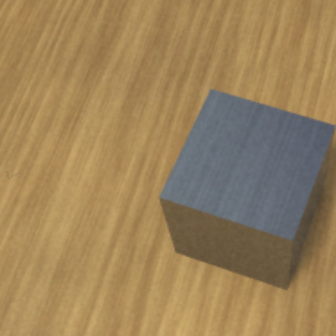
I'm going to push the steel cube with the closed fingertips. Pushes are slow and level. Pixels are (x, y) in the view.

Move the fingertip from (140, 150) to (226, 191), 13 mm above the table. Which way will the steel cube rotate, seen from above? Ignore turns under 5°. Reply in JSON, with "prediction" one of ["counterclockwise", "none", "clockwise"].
{"prediction": "none"}

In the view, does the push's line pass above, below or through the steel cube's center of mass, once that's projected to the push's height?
Through it

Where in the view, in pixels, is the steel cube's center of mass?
(250, 193)

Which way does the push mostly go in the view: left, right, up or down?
right
